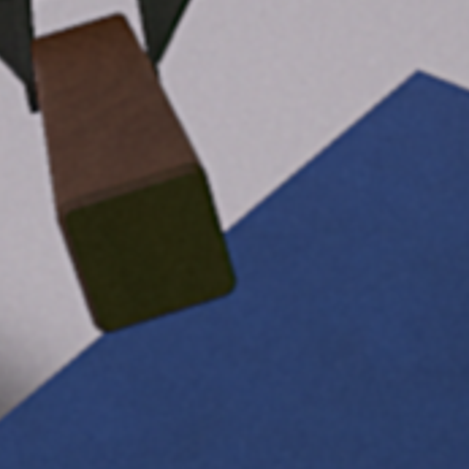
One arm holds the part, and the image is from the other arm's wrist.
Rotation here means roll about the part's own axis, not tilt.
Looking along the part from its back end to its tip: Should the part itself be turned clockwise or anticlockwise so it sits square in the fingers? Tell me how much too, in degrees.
Anticlockwise, 6°
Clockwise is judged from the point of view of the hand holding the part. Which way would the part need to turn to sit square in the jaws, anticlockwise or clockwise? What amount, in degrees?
Anticlockwise, 6°
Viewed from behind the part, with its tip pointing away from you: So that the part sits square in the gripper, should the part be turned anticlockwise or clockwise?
Anticlockwise
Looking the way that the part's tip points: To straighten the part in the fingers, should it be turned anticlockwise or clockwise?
Anticlockwise
